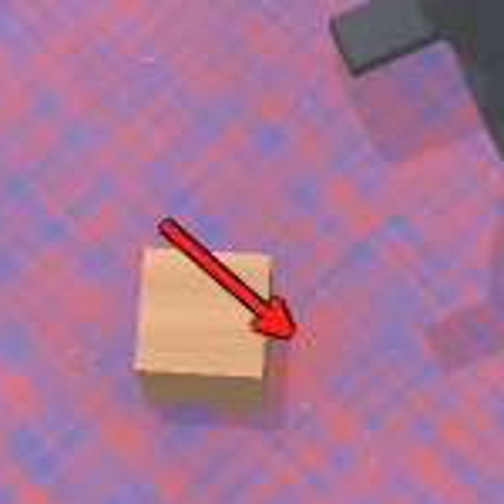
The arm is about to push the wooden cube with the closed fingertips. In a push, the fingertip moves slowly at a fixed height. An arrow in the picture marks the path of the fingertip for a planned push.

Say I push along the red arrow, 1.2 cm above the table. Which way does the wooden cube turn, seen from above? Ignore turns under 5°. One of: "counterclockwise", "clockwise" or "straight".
clockwise
